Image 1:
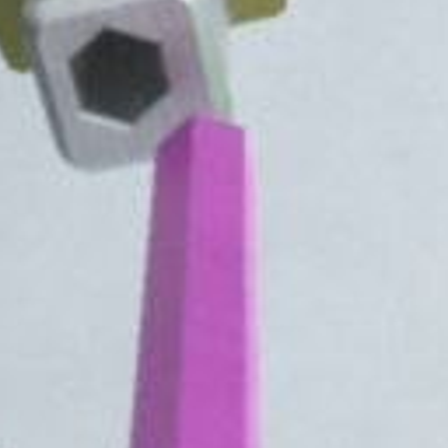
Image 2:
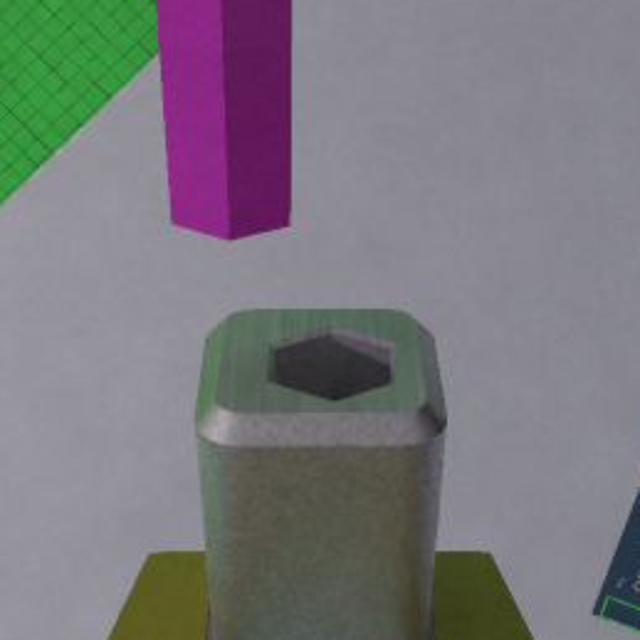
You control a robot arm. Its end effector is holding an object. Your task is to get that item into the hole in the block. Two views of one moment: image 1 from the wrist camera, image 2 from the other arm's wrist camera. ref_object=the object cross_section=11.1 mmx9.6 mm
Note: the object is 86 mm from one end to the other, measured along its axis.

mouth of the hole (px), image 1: (118, 79)
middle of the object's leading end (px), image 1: (205, 160)
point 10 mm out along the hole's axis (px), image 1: (115, 120)
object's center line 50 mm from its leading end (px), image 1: (196, 424)
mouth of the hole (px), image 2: (333, 361)
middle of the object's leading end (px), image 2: (232, 210)
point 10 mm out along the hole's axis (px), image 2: (334, 249)
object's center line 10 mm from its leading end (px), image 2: (228, 85)
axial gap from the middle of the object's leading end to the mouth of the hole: 11 mm
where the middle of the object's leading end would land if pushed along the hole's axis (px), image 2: (238, 325)
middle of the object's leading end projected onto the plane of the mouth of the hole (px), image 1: (204, 116)
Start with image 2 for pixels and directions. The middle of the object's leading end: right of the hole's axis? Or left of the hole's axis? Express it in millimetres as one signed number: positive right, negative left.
-8
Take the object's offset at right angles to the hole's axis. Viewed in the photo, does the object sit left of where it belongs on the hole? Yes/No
Yes
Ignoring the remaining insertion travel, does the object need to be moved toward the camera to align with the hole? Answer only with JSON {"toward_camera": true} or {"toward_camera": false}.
{"toward_camera": true}
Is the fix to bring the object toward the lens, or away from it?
Toward the lens, 7 mm.
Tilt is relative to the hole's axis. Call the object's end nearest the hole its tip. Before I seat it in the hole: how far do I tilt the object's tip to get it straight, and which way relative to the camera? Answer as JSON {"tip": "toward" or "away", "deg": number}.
{"tip": "toward", "deg": 2}
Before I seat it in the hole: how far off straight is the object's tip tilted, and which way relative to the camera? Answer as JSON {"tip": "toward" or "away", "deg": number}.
{"tip": "away", "deg": 2}
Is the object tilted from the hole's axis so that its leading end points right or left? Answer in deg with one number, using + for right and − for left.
-1
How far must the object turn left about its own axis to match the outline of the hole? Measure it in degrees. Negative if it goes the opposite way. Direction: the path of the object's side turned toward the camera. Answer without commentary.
0
